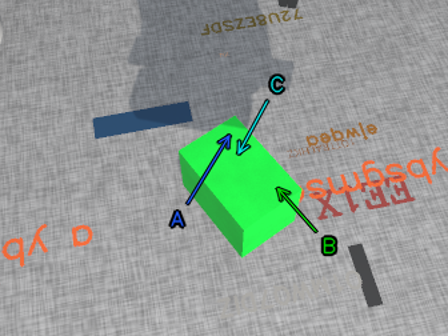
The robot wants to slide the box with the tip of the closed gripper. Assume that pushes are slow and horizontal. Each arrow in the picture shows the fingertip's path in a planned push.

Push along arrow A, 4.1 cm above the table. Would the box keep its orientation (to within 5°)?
No
